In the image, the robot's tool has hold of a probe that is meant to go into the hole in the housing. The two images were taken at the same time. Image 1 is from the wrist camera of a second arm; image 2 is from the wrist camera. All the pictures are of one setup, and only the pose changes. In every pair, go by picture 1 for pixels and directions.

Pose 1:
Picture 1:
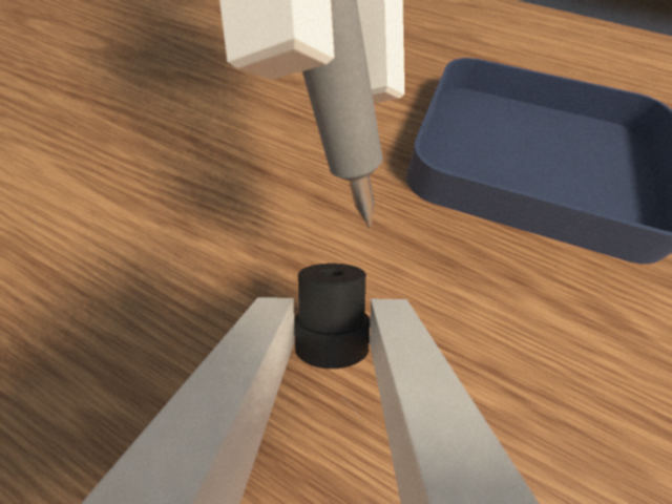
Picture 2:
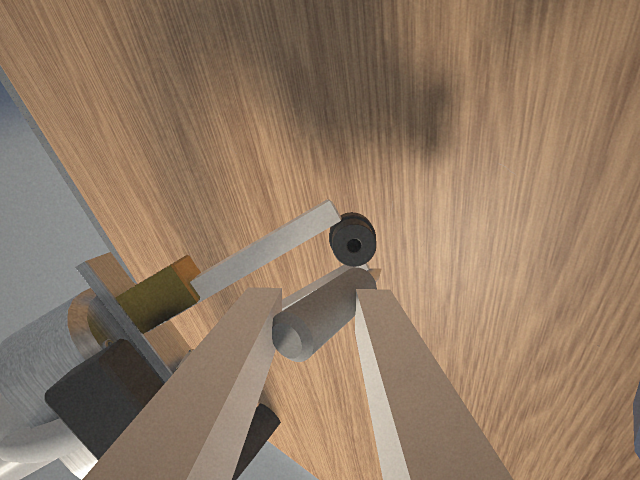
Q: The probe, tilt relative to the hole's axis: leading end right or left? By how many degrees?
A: right, 12.7°
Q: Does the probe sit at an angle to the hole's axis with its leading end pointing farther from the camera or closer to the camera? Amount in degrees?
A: farther, 26.8°
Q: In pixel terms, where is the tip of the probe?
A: [369, 227]
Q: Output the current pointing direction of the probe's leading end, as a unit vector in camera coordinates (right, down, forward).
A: [0.24, 0.72, 0.65]

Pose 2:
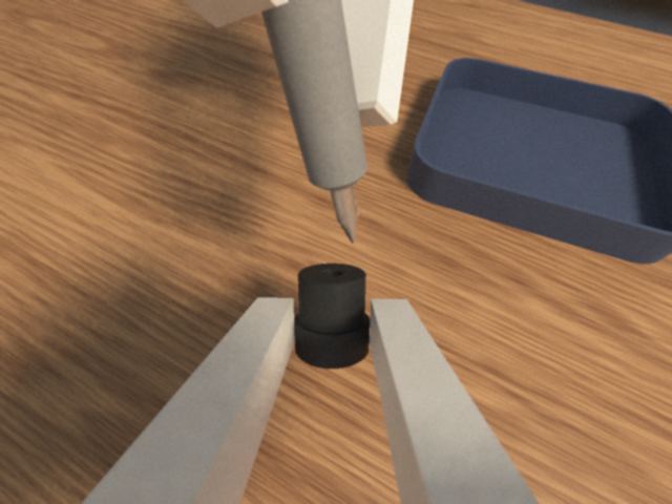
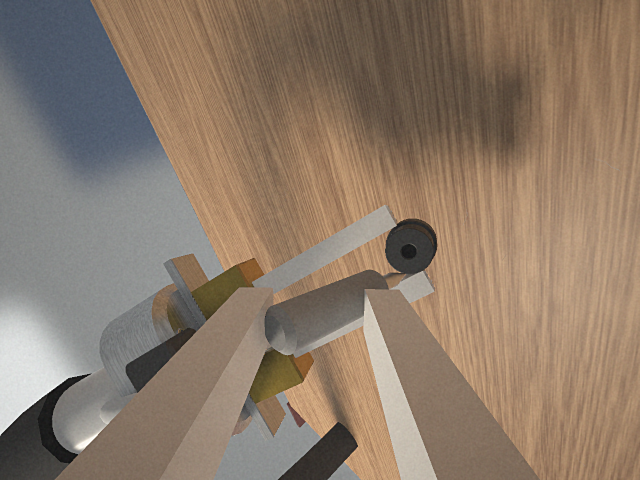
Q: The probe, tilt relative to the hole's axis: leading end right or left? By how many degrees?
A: right, 11.3°
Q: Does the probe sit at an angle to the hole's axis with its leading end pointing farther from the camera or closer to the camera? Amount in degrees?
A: farther, 25.2°
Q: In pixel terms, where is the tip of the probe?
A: [352, 242]
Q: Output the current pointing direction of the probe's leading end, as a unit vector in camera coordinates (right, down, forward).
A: [0.20, 0.74, 0.64]

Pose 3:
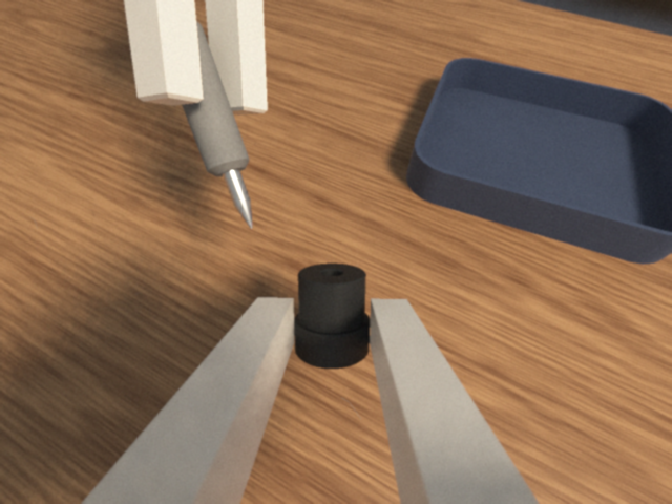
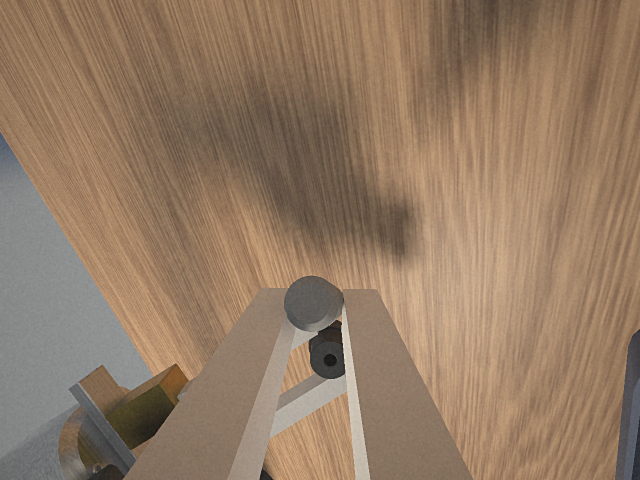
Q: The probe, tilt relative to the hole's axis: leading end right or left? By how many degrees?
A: right, 17.3°
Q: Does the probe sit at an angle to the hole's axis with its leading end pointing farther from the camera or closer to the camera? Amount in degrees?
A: closer, 8.0°
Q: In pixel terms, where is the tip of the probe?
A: [251, 228]
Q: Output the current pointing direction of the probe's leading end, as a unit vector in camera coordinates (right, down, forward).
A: [0.31, 0.94, 0.17]
